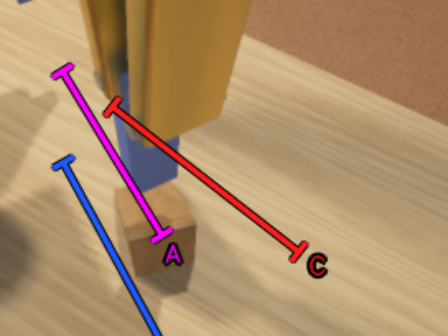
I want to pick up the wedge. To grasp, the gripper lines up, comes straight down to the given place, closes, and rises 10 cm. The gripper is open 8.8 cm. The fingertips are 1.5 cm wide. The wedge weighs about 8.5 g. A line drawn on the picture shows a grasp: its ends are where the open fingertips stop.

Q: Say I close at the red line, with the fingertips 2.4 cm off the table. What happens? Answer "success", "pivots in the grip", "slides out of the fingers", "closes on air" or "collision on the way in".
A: closes on air
